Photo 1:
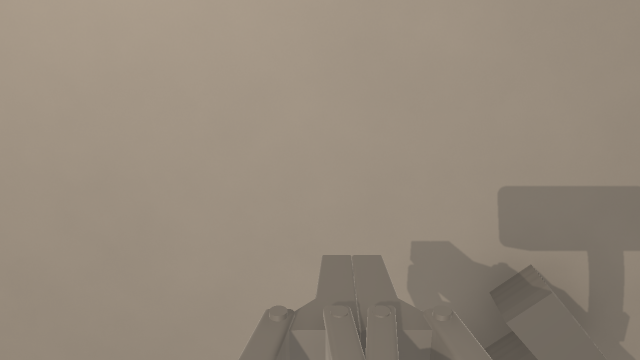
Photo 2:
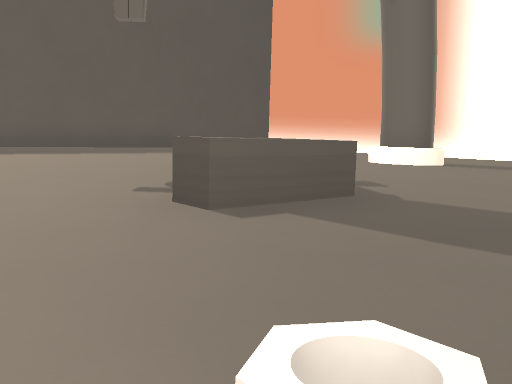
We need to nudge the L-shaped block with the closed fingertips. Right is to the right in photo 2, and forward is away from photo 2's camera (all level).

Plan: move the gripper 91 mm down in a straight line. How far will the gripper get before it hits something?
All the way
